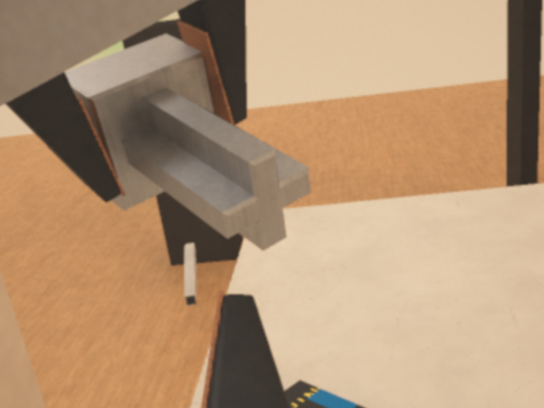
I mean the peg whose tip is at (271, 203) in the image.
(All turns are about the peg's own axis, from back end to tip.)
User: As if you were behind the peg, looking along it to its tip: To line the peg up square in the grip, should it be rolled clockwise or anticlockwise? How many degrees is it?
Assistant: 7 degrees clockwise

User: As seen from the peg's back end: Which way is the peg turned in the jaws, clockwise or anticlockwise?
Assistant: anticlockwise

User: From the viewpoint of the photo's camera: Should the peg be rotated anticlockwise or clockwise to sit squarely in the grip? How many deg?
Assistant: 7 degrees anticlockwise

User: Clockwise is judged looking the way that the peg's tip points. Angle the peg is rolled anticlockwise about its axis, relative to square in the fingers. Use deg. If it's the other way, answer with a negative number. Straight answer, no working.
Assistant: +7
